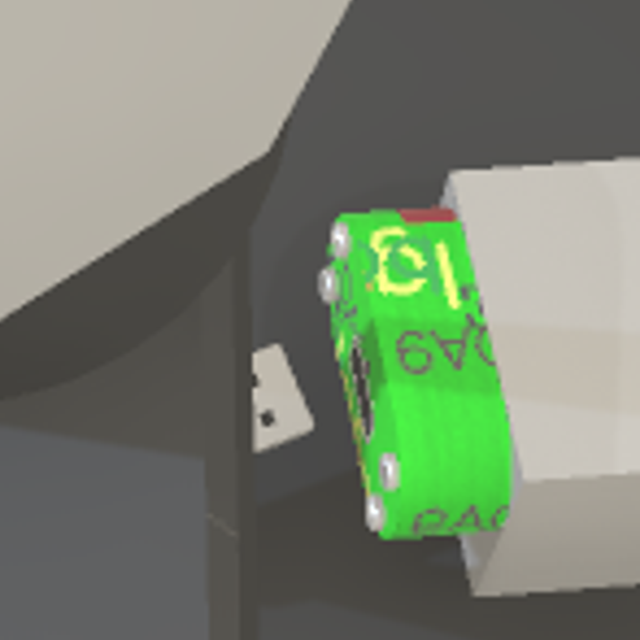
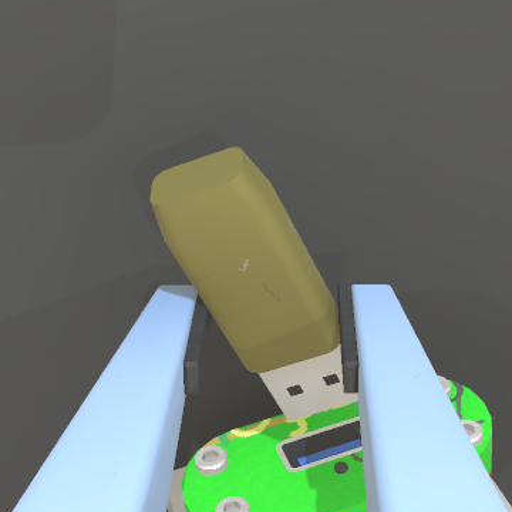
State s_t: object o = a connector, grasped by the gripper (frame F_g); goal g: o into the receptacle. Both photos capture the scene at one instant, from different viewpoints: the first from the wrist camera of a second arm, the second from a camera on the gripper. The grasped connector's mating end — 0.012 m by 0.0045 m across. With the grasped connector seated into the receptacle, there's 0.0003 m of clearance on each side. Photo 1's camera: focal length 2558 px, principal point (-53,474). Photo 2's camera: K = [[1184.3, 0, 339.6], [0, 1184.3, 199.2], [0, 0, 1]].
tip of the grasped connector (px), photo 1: (293,388)
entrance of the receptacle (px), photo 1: (362,389)
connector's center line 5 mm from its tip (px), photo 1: (259,401)
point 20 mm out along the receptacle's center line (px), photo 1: (210,400)
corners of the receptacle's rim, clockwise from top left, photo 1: (356,337), (373,421), (367,441), (350,358)
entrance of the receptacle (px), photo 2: (327,443)
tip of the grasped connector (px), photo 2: (328,398)
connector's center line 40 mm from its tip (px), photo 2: (205,191)
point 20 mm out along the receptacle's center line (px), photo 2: (316,335)
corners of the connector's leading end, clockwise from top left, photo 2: (288,398), (367,374), (369,399), (288,422)
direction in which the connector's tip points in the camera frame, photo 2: [0.36, 0.72, 0.60]
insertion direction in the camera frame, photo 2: [0.07, 0.84, 0.54]
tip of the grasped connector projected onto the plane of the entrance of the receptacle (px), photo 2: (332,446)
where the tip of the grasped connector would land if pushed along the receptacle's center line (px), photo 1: (362,383)
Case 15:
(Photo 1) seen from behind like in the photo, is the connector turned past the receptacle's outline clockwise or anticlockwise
clockwise
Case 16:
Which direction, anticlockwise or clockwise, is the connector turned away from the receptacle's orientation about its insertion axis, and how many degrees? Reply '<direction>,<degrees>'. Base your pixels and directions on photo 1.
clockwise,20
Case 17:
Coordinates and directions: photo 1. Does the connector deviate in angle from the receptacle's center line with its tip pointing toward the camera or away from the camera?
away
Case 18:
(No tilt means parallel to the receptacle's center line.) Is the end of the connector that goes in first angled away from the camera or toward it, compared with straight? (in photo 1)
away
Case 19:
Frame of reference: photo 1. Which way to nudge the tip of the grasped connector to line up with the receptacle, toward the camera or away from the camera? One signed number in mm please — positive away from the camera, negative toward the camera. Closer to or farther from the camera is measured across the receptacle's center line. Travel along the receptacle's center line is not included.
0
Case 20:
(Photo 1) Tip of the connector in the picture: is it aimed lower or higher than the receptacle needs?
higher
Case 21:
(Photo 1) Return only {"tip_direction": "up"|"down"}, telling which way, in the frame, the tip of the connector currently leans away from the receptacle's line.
{"tip_direction": "up"}
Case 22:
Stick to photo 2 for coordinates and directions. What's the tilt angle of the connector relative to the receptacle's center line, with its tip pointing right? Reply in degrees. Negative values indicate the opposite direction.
+18
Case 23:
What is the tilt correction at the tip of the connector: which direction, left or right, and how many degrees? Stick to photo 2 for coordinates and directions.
Left, 18°
